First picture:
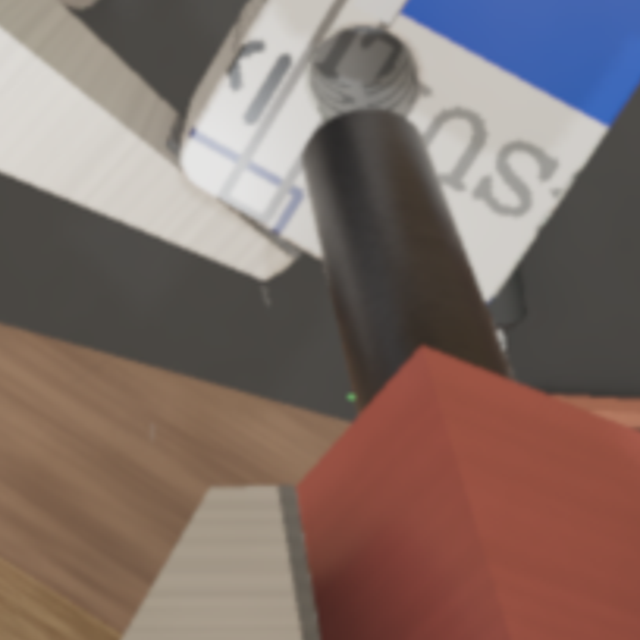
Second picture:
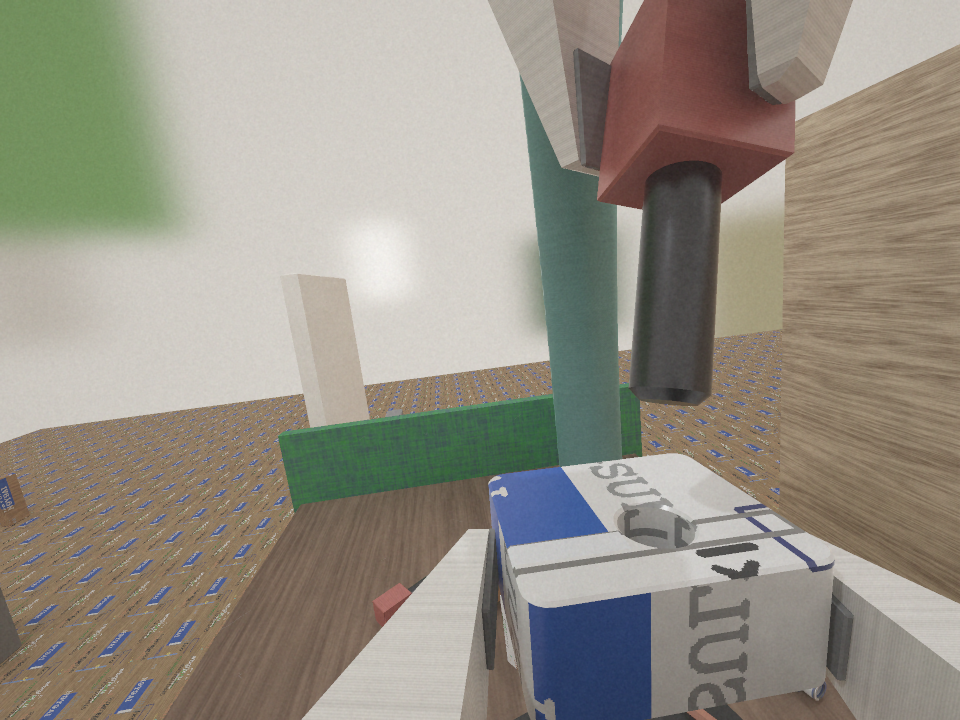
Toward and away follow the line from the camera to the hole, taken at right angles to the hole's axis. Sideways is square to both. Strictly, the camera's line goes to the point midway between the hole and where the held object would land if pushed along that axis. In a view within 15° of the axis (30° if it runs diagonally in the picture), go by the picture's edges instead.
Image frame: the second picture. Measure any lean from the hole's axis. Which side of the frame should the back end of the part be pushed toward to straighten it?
Left
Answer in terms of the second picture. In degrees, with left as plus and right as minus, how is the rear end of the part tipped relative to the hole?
-3°
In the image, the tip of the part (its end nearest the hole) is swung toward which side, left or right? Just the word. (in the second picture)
left
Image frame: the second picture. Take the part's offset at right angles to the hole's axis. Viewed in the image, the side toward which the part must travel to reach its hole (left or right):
Left
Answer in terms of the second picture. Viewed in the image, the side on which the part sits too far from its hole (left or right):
Right
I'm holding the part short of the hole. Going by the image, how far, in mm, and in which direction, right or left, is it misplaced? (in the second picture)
1.9 mm, right
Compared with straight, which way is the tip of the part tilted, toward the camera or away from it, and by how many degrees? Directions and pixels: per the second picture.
Toward the camera, 21°
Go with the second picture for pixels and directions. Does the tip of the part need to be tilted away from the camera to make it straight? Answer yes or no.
yes
